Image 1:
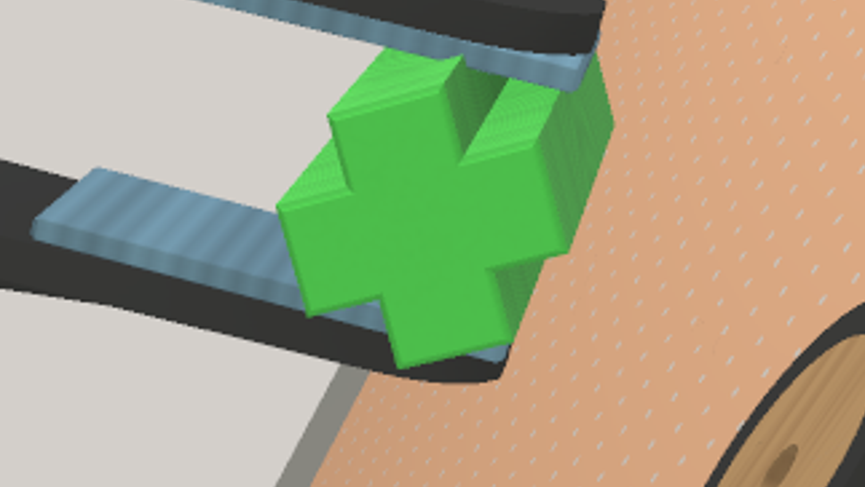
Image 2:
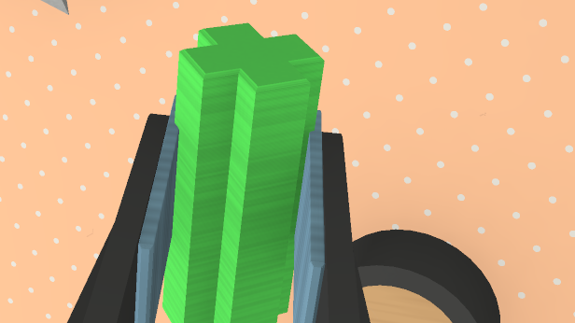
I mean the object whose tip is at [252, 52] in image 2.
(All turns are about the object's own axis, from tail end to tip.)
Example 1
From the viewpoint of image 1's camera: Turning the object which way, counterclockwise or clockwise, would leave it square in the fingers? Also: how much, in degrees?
clockwise, 29°
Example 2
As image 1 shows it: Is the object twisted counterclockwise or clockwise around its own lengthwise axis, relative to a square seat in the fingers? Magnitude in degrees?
counterclockwise, 29°
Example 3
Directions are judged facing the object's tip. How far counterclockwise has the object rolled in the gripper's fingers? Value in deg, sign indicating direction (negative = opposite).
29
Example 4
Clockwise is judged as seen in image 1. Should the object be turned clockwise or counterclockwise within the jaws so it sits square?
clockwise
